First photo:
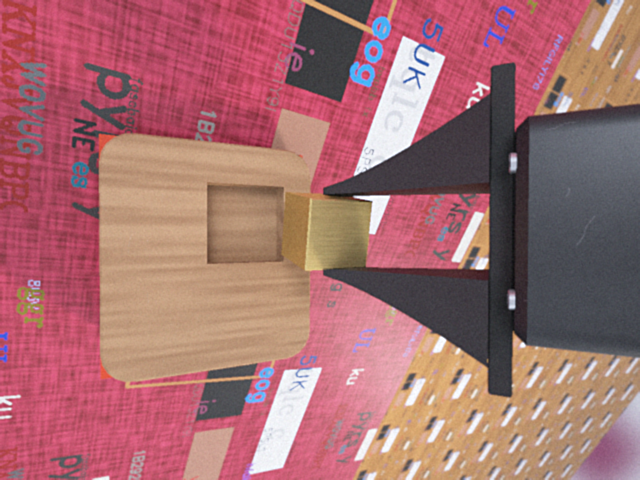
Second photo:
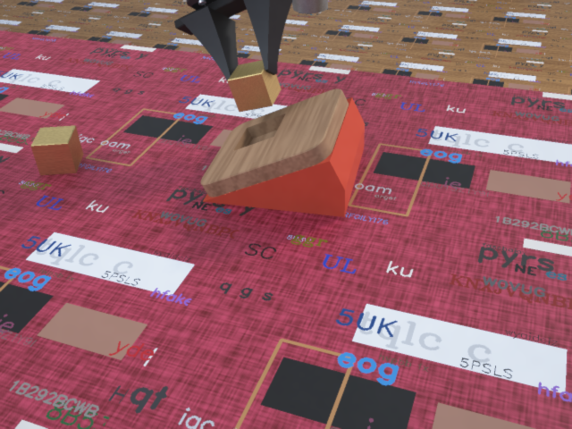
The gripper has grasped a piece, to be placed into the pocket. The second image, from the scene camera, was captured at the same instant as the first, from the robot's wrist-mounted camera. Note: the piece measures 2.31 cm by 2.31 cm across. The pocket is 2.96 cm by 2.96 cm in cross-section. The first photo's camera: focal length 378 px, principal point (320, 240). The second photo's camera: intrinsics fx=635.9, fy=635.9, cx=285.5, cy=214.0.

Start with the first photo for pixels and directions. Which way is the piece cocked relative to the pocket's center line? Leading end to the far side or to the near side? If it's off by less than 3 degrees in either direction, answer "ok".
ok
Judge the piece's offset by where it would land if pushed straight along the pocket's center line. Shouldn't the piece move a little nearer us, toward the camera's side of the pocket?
Yes
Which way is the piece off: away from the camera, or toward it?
away
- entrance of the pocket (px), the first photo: (247, 223)
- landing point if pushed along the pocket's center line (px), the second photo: (268, 115)
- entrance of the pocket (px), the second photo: (259, 132)
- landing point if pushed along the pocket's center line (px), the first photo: (299, 224)
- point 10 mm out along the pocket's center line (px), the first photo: (254, 223)
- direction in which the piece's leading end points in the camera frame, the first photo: [-0.43, -0.20, 0.88]
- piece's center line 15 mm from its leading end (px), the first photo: (329, 231)
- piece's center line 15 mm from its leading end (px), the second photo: (253, 79)
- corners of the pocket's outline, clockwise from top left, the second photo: (246, 127), (285, 113), (273, 136), (233, 151)
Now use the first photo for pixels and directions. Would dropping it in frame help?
No
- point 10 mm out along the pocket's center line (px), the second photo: (252, 118)
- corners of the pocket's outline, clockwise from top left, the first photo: (206, 181), (283, 186), (283, 261), (206, 264)
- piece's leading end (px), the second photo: (260, 101)
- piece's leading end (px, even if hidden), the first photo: (311, 223)
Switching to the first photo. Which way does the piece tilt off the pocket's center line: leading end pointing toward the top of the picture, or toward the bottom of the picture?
up
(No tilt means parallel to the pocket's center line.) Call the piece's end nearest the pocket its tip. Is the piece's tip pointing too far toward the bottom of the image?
No
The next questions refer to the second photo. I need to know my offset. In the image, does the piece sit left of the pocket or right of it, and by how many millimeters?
Right of it, 10.0 mm
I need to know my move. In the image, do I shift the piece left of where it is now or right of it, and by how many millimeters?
Left of it, 10.0 mm
